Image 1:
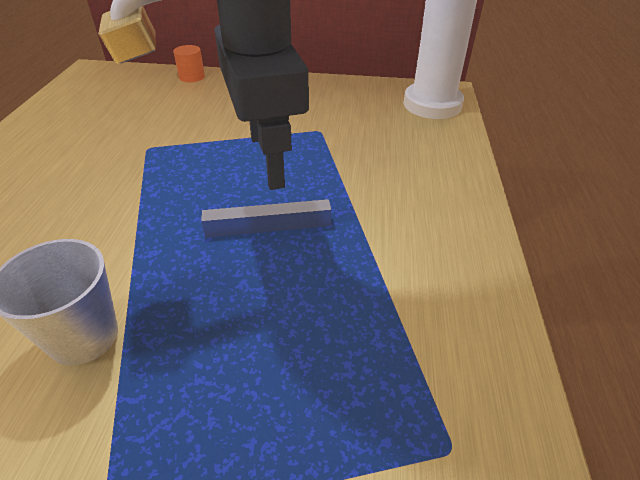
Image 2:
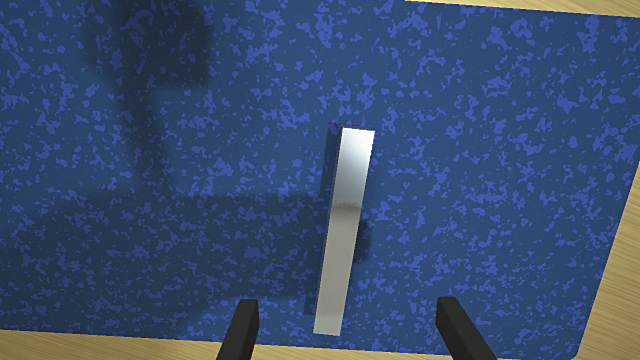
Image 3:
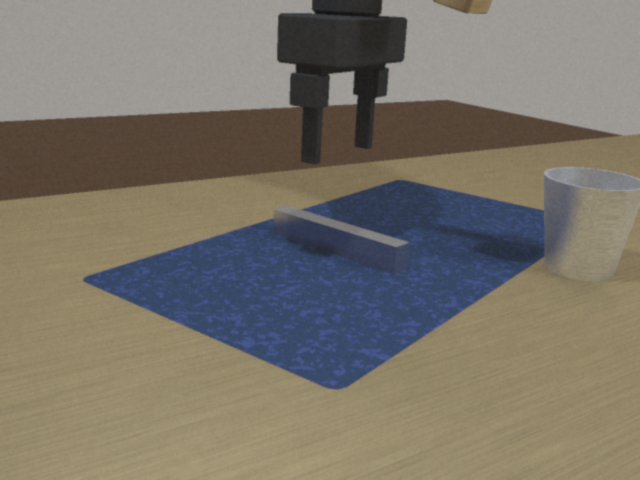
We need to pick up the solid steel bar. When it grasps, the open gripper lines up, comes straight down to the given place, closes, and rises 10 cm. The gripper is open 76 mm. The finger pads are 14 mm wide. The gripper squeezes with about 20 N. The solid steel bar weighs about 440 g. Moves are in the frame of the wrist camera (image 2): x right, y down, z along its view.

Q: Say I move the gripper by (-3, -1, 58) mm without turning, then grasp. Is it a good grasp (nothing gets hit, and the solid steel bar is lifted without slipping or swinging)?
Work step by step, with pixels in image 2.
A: Open fingertips: (273, 270) and (396, 269)
Their height above the table: 27 mm
Way in: clear.
Between the pads: nothing. They close 4 mm short of it.
Answer: No
